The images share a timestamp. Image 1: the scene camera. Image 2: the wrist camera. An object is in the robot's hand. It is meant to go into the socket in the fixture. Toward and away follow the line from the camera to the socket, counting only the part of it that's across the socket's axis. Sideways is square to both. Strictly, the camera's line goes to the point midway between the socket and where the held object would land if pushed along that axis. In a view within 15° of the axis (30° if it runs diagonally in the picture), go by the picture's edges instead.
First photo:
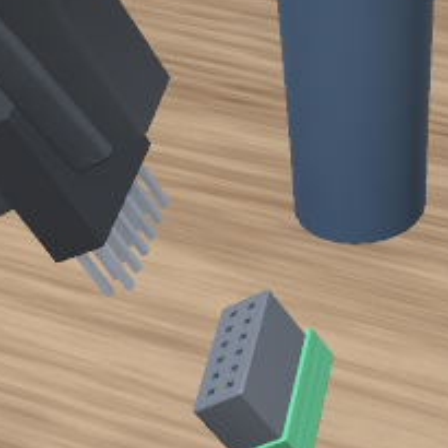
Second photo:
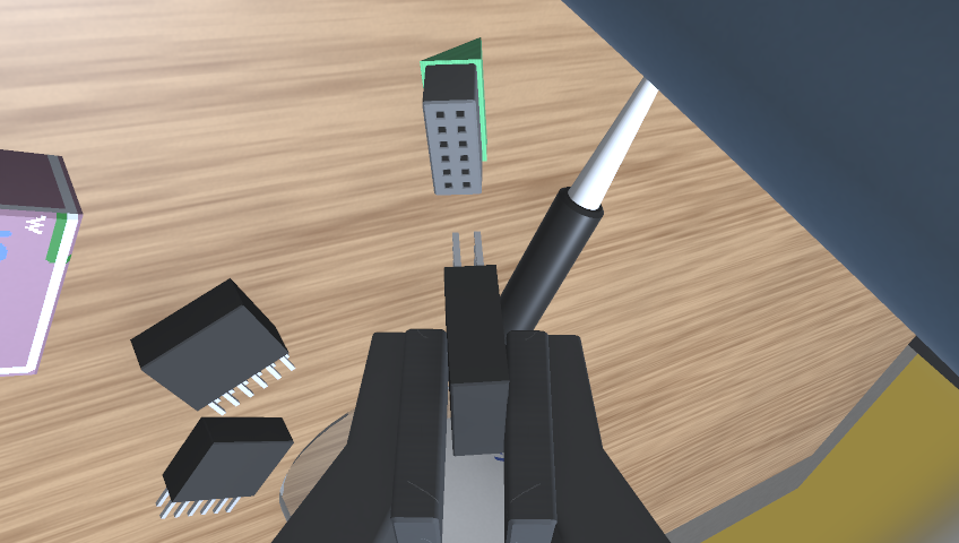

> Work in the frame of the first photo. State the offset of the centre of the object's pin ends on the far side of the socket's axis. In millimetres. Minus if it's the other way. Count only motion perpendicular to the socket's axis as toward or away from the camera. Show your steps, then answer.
The first photo: tip at (139,248), socket at (230,347)
The second photo: tip at (466,268), socket at (453,151)
Let g be the gap along the axis, d the offset away from the first photo's camera, and s the offset to the right in the first photo
s ≈ -0.5 mm
In the first photo it looks 18.5 mm out along the axis: 0.89 g + 0.46 d = 18.5
In the second photo it looks 19.3 mm out along the axis: 0.68 g - 0.54 d - 0.49 s = 19.3
Solving: g = 23.6 mm, d = -5.5 mm
Answer: -5.5

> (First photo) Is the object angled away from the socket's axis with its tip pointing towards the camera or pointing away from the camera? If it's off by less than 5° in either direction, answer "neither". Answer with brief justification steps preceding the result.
If it were straight, the object would be seen about 68° from end-on
It's seen about 65° from end-on
Its tail end leans 68 - 65 = 3° towards the camera, so its tip points away from the camera
Answer: neither

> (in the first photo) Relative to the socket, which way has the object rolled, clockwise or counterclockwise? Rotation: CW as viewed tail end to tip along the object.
Clockwise

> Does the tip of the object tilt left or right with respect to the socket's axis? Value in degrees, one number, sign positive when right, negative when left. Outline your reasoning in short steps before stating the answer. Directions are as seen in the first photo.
Tip at (139,248)
10 mm back along its center line: (98,192)
If it were straight, that would be at (93,195)
The difference has a component of 5.3 px right
At about 7.53 px/mm, that's 5.3 / 7.53 = 0.7 mm
Its tail end leans asin(0.7 / 10) = 4° that way, so its tip points left
Answer: -4
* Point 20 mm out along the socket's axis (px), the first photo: (148,253)
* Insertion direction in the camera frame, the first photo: [0.59, 0.61, 0.52]
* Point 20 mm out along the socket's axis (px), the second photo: (449,234)
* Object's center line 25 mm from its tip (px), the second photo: (477,398)
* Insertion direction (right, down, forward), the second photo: [0.01, -0.78, 0.62]
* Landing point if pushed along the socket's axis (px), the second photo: (469,169)
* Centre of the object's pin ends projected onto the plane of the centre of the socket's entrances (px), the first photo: (238,362)

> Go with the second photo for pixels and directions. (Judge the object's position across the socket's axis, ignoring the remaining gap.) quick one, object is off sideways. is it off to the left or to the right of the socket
to the right

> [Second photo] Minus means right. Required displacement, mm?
3.0 mm
